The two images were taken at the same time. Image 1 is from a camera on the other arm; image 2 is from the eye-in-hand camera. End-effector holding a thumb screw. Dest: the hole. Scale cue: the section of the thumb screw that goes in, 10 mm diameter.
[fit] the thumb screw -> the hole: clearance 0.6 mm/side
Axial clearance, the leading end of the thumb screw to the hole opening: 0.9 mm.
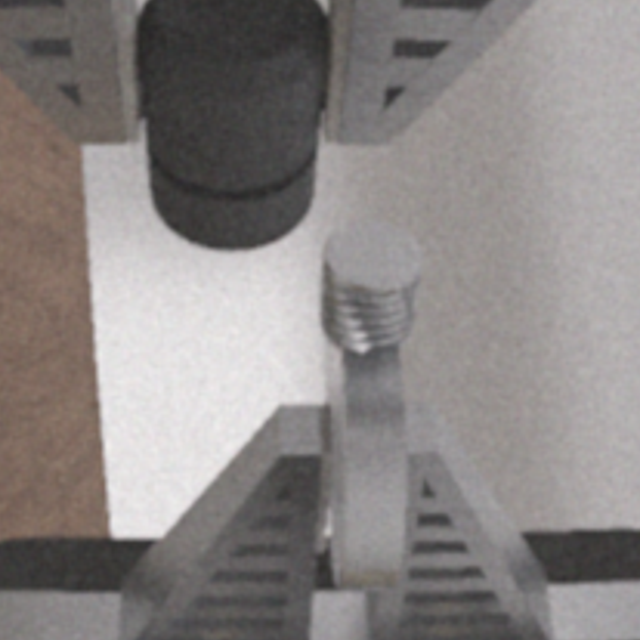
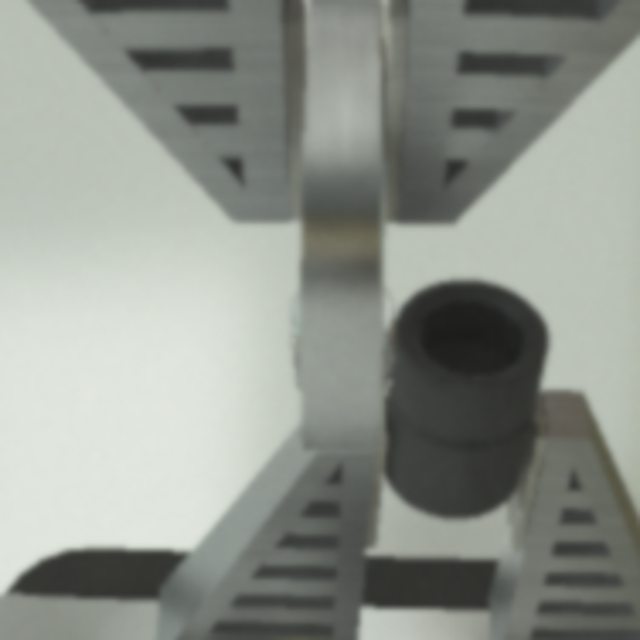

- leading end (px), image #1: [372, 253]
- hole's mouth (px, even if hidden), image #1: [232, 187]
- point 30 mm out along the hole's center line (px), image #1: [231, 342]
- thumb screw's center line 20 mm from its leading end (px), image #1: [361, 383]
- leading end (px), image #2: [342, 370]
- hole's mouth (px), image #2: [472, 329]
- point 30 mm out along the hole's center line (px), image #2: [508, 94]
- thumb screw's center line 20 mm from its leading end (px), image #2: [343, 245]
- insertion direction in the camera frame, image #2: [-0.03, 0.63, 0.78]
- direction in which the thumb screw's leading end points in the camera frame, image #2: [0.00, 0.48, 0.87]
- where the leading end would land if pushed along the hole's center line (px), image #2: [341, 376]
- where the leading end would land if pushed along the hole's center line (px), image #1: [373, 248]

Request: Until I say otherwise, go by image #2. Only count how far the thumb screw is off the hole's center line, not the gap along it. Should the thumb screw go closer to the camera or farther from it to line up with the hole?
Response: Farther

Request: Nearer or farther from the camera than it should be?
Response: nearer

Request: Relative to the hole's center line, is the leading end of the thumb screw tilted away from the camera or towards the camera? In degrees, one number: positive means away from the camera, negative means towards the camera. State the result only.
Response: 10

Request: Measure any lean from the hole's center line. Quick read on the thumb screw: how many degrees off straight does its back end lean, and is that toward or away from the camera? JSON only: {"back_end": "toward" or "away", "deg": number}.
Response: {"back_end": "toward", "deg": 10}
